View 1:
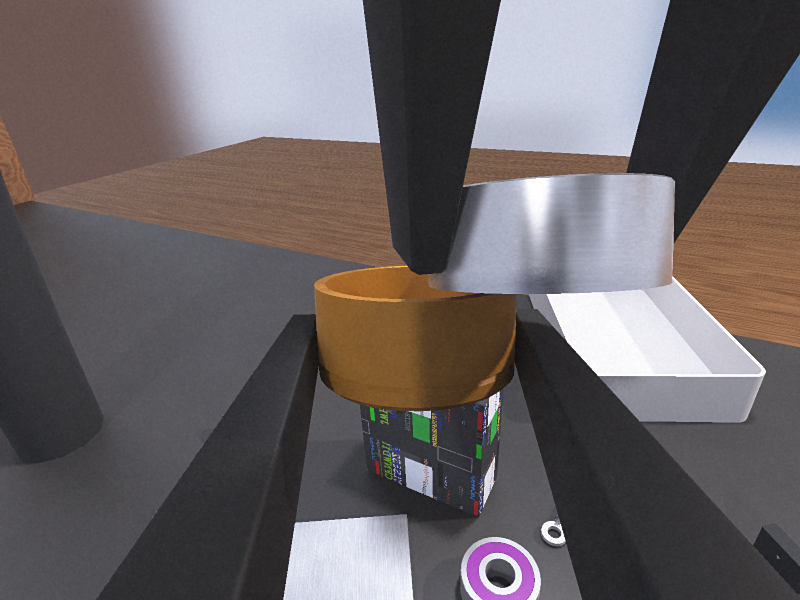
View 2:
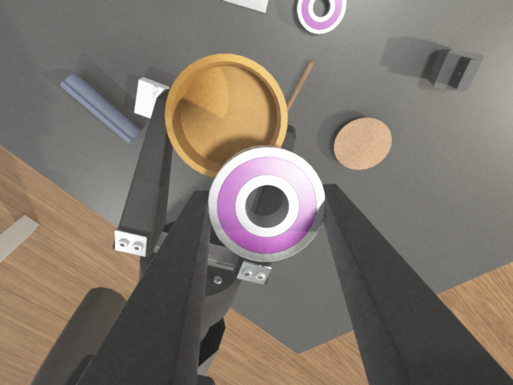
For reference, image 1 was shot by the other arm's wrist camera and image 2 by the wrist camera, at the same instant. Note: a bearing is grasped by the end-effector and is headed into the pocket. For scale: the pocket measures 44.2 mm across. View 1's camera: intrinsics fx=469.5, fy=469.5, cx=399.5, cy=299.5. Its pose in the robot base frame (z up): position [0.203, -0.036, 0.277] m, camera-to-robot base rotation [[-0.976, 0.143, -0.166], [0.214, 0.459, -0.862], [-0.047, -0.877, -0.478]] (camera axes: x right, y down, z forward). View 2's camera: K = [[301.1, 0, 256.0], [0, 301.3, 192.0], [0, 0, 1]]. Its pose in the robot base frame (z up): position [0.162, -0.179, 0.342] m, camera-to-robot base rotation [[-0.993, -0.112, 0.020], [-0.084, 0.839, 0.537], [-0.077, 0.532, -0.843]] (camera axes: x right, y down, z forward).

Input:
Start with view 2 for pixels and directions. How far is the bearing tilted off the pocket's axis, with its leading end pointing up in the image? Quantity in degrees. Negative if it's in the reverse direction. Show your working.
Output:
Leading end at x=264, y=197
10 mm back along its center line: x=265, y=202
If it were straight, that would be at x=265, y=204
The difference has a component of 2.6 px up in the image
At about 2.41 px/mm, that's 2.6 / 2.41 = 1.1 mm
Its rear end leans asin(1.1 / 10) = 6° that way, so its leading end points down in the image
Answer: -6
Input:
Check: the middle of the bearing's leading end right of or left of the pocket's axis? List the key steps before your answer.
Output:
Leading end at x=264, y=197, pocket at x=226, y=120
Gap along the axis ≈ 3.7 mm
Pushed straight in, it lands at x=263, y=194
Its miss has a component of 36.0 px right
Scale that way ≈ 2.38 px/mm
Offset = 36.0 / 2.38 = 15.1 mm
Answer: Right
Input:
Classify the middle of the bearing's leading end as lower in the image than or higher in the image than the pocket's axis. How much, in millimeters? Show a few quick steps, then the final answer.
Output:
Leading end at x=264, y=197, pocket at x=226, y=120
Gap along the axis ≈ 3.7 mm
Pushed straight in, it lands at x=263, y=194
Its miss has a component of 74.1 px down in the image
Scale that way ≈ 2.35 px/mm
Offset = 74.1 / 2.35 = 31.5 mm
Answer: Lower, 31.5 mm
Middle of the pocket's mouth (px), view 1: x=414, y=279
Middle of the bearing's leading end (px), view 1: x=541, y=281
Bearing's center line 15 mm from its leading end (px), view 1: x=541, y=202
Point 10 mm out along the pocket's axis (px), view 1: x=414, y=239
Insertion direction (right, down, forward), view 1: [0.02, 0.98, 0.22]
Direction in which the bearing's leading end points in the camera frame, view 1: [0.04, 0.99, 0.11]
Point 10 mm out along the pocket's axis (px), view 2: x=225, y=122
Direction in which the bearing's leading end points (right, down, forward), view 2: [-0.04, -0.19, 0.98]
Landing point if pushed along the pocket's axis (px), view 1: x=540, y=300
